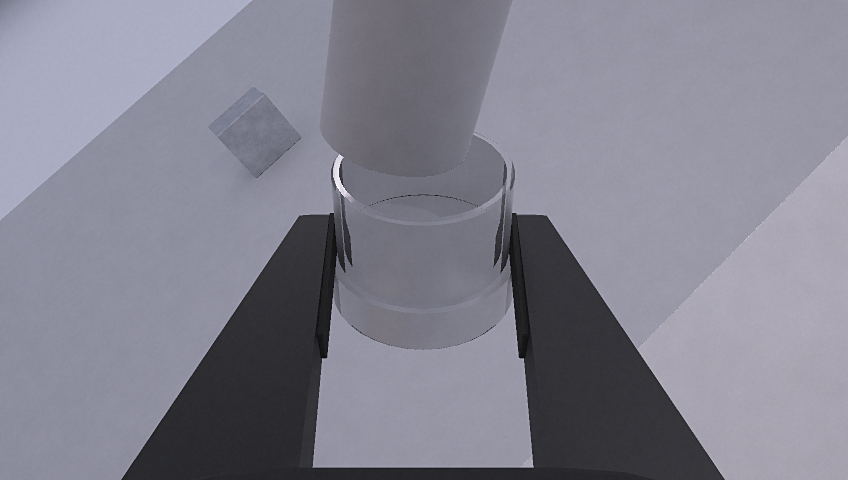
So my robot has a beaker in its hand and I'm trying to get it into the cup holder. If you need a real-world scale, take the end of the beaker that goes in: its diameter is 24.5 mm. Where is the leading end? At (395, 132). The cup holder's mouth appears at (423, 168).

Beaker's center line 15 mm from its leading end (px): (412, 48)
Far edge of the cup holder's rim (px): (421, 125)
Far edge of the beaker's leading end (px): (395, 95)
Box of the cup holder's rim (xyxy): [339, 126, 506, 217]
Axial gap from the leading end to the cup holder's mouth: 8.6 mm
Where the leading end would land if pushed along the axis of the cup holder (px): (396, 176)

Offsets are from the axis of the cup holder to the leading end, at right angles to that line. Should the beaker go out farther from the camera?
Yes
